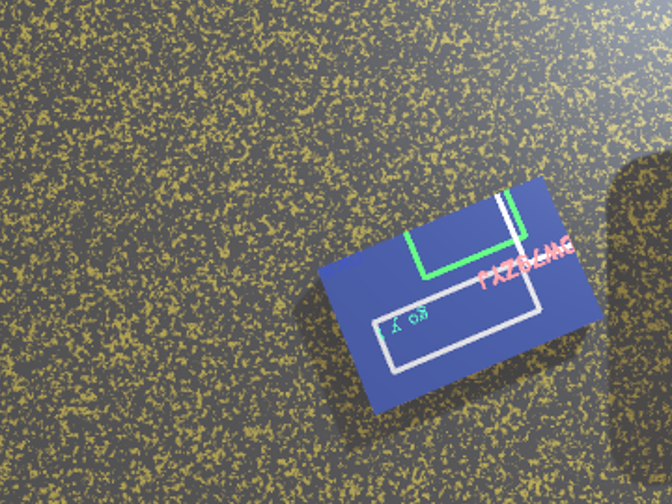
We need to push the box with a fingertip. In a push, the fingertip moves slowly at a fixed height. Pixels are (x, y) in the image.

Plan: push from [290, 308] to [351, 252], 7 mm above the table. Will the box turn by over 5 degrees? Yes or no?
Yes
